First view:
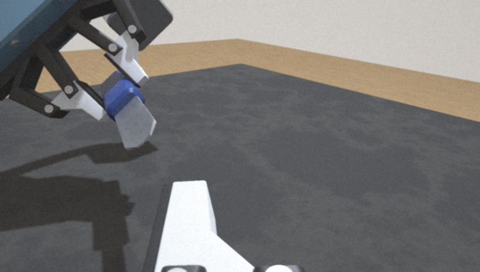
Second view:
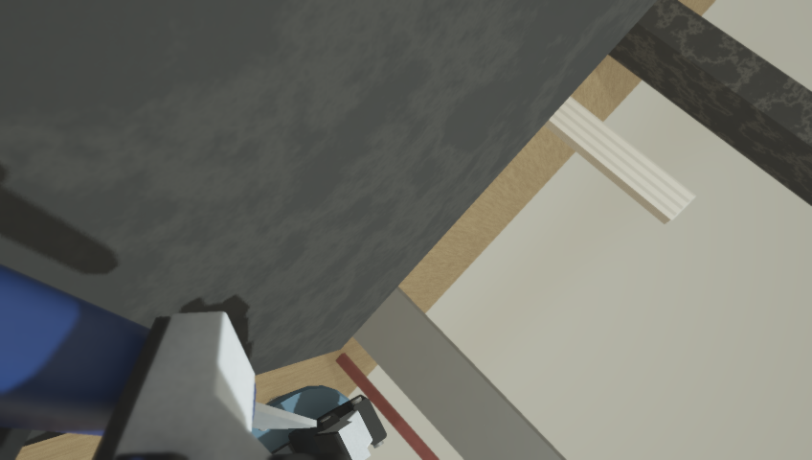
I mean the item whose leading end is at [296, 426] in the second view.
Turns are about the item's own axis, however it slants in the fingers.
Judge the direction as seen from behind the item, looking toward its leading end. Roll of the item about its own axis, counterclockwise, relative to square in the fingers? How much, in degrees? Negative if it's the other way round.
0
